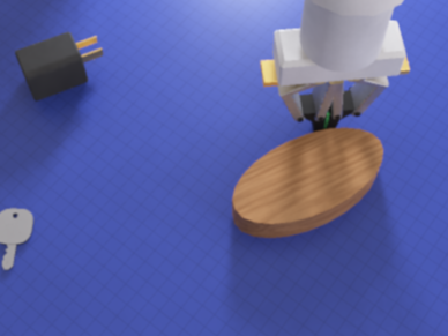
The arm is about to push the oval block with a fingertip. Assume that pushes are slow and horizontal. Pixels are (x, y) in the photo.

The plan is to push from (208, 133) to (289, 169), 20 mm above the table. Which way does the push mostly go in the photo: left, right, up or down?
right

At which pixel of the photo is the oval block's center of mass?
(307, 182)

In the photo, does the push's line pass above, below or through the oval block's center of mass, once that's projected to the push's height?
Through it

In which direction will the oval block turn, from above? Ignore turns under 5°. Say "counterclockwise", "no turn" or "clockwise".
no turn
